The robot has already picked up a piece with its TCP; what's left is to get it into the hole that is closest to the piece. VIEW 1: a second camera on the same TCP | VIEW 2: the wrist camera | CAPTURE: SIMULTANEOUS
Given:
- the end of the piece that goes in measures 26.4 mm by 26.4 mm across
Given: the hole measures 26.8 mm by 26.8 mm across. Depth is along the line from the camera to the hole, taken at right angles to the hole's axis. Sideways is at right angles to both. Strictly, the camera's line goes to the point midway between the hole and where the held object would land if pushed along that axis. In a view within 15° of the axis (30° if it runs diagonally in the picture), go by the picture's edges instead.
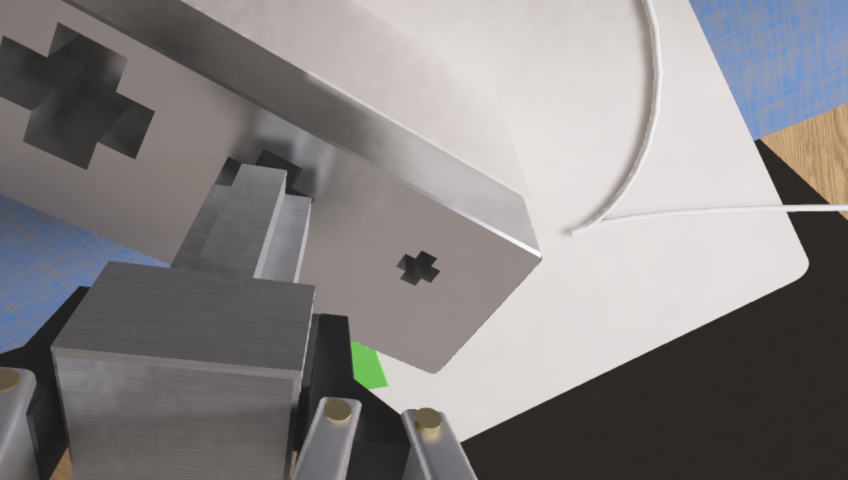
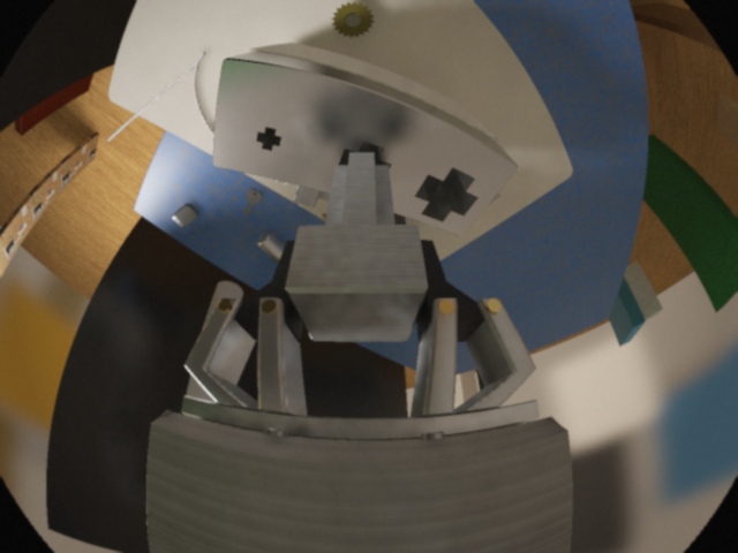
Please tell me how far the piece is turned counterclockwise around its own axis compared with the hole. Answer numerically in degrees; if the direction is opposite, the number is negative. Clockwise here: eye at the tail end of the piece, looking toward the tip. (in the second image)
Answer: 22
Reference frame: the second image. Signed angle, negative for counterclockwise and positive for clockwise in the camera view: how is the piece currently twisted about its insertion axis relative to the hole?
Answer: -22°
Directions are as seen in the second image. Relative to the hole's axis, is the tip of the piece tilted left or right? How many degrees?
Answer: Right, 1°
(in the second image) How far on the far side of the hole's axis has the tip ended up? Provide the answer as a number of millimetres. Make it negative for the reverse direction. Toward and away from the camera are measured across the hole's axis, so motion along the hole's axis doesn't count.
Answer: 0.7
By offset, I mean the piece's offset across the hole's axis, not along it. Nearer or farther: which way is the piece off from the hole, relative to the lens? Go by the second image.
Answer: Farther
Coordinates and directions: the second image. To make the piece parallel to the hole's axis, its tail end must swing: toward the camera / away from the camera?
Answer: Toward
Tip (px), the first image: (261, 209)
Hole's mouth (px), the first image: (263, 193)
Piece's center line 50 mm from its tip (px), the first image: (221, 326)
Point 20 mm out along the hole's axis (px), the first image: (249, 232)
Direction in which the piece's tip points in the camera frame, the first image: [-0.06, -0.54, 0.84]
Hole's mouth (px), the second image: (364, 165)
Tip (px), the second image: (362, 174)
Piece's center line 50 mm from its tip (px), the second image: (360, 247)
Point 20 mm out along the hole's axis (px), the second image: (364, 184)
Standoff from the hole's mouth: 9.3 mm
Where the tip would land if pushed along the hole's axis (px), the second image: (362, 166)
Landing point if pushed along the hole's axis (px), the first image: (267, 192)
